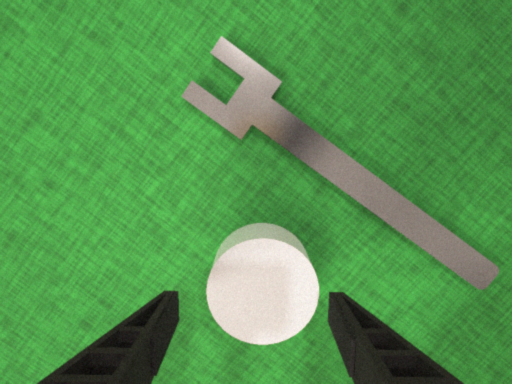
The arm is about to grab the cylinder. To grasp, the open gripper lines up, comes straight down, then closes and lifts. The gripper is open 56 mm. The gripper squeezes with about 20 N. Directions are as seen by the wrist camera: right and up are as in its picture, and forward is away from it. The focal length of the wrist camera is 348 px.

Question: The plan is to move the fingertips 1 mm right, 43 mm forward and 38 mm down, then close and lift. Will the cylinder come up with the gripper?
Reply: No

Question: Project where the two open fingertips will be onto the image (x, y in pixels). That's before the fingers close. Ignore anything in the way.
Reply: (200, 354) and (312, 355)

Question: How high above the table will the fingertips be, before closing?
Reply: 11 mm

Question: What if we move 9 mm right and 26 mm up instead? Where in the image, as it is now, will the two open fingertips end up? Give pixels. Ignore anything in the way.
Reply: (201, 236) and (350, 238)

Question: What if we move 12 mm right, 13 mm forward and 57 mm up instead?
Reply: (214, 158) and (349, 159)

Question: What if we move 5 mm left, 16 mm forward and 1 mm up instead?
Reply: (174, 291) and (307, 292)

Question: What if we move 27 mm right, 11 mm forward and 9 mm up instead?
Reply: (250, 274) and (388, 276)
